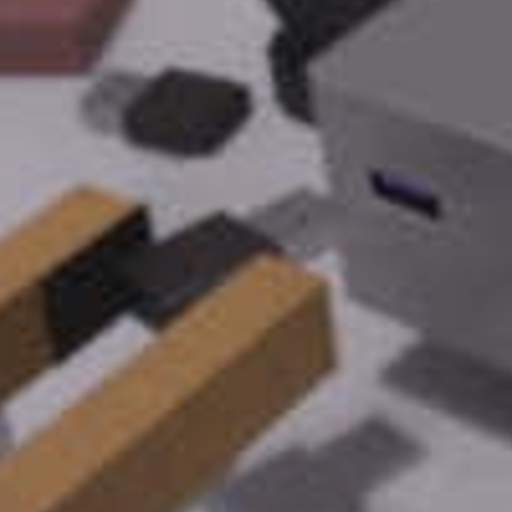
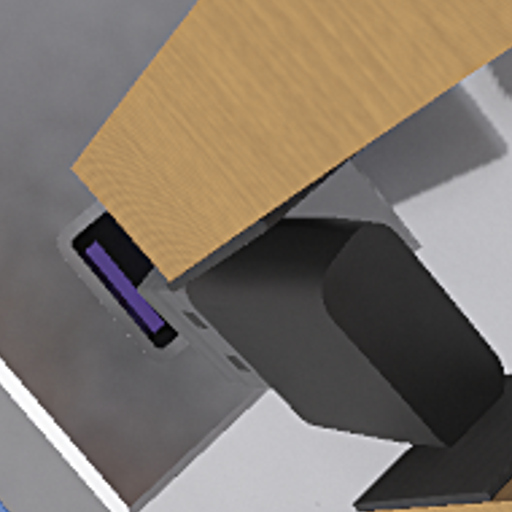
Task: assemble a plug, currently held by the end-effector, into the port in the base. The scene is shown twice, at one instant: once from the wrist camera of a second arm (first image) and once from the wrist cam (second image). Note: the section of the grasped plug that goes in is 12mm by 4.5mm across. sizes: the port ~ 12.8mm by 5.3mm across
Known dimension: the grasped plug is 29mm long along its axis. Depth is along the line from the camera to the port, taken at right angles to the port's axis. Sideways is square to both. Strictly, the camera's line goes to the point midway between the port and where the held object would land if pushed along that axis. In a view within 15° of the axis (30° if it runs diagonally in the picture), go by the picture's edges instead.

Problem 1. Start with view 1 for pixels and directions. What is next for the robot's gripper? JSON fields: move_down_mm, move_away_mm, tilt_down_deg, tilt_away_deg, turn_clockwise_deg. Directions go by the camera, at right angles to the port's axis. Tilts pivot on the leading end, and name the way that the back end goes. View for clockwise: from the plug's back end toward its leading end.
{"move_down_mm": 4.6, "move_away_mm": -2.8, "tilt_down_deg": 10, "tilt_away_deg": -10, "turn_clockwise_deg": 10}
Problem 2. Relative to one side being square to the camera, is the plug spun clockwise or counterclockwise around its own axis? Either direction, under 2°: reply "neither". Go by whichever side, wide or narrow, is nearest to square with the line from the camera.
clockwise
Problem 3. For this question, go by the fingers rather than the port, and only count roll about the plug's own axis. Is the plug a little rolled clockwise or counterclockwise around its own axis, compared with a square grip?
counterclockwise
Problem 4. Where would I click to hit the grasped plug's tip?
(331, 210)
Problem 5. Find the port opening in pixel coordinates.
(404, 194)
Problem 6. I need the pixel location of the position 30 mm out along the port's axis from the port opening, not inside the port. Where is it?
(256, 316)
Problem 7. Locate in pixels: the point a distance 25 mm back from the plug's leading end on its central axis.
(173, 292)
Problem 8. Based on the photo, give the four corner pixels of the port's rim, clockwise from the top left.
(366, 165), (439, 193), (443, 225), (371, 196)
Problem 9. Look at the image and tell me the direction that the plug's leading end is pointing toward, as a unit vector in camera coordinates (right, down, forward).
[0.75, -0.38, 0.55]
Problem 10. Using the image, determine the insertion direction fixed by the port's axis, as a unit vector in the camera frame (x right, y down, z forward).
[0.56, -0.45, 0.69]
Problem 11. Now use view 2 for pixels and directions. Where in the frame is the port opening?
(134, 279)
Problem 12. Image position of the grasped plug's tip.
(197, 317)
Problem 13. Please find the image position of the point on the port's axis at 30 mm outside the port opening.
(267, 203)
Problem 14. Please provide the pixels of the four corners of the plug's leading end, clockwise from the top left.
(167, 249), (258, 344), (227, 384), (134, 290)
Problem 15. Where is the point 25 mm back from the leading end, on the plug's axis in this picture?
(378, 333)
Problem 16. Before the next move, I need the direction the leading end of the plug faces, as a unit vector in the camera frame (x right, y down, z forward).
[-0.49, -0.17, 0.85]
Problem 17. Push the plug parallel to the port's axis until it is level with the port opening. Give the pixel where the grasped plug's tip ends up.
(162, 333)
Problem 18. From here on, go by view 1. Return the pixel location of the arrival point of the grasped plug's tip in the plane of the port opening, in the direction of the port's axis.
(374, 175)
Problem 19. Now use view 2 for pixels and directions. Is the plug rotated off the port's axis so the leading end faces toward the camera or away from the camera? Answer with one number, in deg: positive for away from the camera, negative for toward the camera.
-4
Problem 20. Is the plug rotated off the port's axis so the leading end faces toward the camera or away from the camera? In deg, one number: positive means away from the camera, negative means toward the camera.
-4
